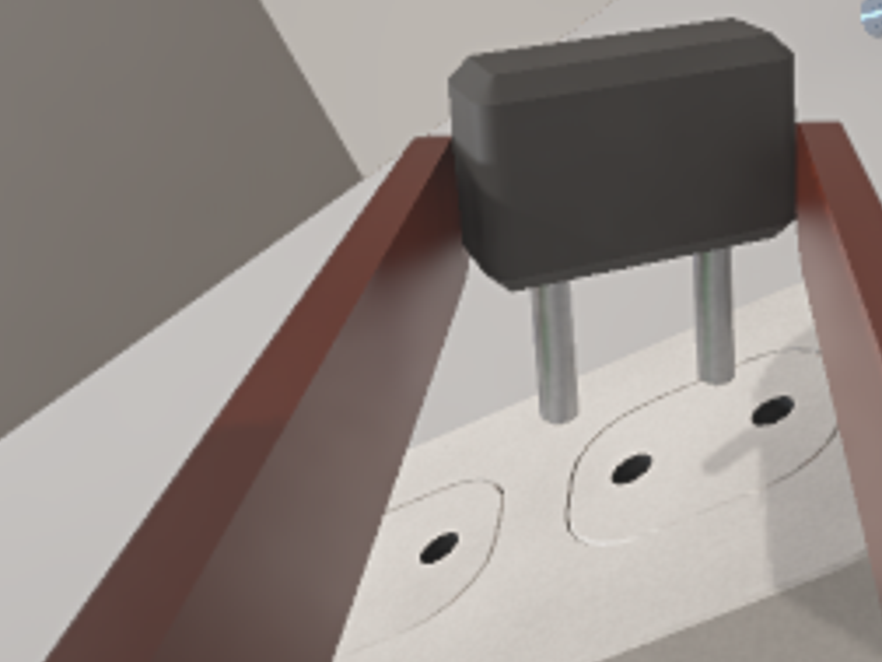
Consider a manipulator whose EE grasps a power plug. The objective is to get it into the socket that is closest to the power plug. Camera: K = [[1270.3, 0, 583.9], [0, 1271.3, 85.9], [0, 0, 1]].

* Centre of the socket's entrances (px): (701, 440)
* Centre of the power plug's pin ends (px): (639, 397)
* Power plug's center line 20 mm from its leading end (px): (630, 231)
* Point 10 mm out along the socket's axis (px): (665, 373)
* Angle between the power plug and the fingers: 90 degrees
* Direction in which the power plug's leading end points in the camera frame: [0.06, 0.96, 0.26]
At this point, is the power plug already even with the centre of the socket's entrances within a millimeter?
No
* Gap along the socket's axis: 13.7 mm
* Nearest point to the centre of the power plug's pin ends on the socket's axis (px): (651, 348)
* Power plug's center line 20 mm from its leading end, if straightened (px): (557, 248)
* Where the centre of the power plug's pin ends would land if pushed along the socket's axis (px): (693, 494)
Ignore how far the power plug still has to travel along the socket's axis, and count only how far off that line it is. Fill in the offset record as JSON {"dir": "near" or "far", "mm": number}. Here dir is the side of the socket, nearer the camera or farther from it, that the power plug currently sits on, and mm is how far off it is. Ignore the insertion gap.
{"dir": "near", "mm": 9.9}
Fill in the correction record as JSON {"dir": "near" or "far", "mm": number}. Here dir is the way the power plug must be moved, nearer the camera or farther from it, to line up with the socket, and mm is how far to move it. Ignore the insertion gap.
{"dir": "far", "mm": 9.9}
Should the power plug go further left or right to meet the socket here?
right
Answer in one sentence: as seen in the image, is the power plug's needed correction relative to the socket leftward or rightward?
Its needed correction is rightward.
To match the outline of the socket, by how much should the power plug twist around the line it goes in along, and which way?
Clockwise, 24°.
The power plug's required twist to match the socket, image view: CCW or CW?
CW
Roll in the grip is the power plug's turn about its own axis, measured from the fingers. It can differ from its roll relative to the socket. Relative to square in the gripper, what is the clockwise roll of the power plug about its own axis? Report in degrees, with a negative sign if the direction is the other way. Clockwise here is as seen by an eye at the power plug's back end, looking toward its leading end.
-24
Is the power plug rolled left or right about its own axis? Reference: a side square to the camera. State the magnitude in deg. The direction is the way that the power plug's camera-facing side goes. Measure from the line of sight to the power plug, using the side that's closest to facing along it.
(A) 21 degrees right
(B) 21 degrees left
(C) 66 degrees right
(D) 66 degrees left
A
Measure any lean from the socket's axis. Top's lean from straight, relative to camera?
6° toward the camera.
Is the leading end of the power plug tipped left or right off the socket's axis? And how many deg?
23 degrees left
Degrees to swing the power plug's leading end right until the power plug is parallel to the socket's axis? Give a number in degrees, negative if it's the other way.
+23
